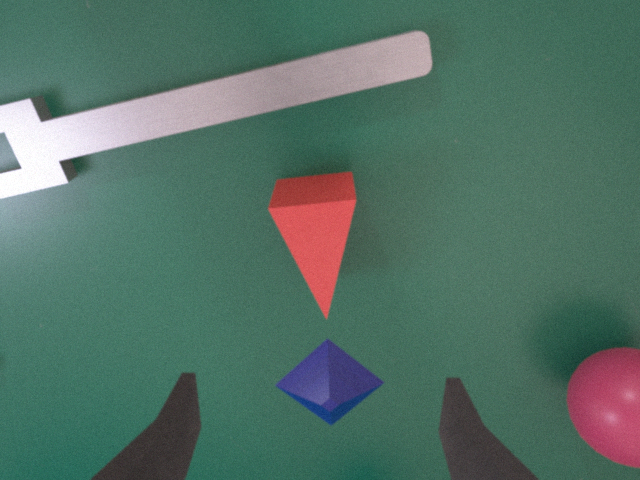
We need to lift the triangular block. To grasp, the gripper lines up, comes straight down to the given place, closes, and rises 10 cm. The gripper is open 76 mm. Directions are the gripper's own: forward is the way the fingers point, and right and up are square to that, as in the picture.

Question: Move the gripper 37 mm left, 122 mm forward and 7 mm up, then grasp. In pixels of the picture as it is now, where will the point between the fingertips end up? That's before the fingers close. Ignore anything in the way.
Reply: [252, 229]

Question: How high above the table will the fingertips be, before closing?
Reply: 22 mm

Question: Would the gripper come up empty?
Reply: Yes.
